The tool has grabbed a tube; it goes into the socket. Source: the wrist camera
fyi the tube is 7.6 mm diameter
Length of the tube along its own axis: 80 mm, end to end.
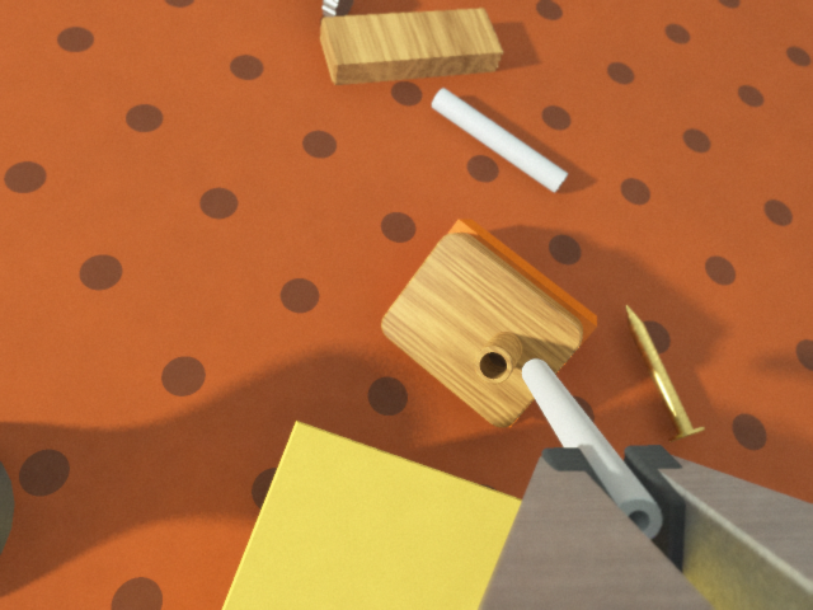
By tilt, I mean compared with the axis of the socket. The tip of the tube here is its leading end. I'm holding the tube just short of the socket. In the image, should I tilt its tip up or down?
Down
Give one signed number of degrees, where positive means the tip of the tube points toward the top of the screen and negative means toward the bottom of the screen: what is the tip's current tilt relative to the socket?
3
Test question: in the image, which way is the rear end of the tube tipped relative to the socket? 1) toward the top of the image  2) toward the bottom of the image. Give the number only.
2
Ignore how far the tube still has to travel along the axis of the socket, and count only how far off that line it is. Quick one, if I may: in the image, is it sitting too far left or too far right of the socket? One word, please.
right
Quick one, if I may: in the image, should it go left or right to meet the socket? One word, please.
left
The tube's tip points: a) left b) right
a
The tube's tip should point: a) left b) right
b
